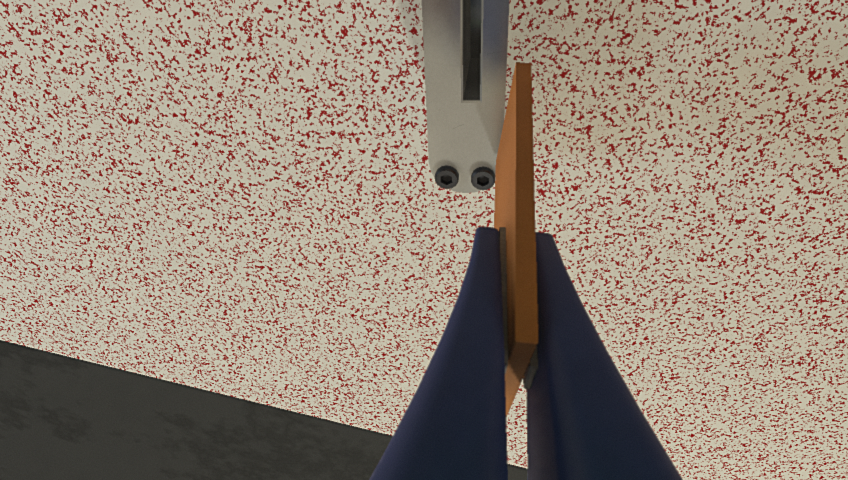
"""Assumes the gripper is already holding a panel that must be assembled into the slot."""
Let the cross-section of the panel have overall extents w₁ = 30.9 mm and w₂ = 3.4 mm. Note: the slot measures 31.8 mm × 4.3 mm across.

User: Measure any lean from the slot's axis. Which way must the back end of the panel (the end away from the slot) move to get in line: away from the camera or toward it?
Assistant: Toward it
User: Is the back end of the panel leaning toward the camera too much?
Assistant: No
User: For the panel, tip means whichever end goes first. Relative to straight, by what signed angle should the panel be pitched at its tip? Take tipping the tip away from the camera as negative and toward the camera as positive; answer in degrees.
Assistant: -13°
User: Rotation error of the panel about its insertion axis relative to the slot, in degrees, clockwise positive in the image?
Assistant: +7
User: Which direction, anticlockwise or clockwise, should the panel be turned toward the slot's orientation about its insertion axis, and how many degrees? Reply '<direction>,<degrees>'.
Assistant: anticlockwise,7
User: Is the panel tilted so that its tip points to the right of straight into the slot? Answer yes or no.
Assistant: no
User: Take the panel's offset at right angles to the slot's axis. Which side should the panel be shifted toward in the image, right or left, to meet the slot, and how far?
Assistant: Left, 11 mm
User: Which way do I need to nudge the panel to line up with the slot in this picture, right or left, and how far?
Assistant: Left, 11 mm
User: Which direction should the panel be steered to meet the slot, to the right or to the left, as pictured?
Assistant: It should be steered to the left.
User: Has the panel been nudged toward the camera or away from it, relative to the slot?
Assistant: Away from it
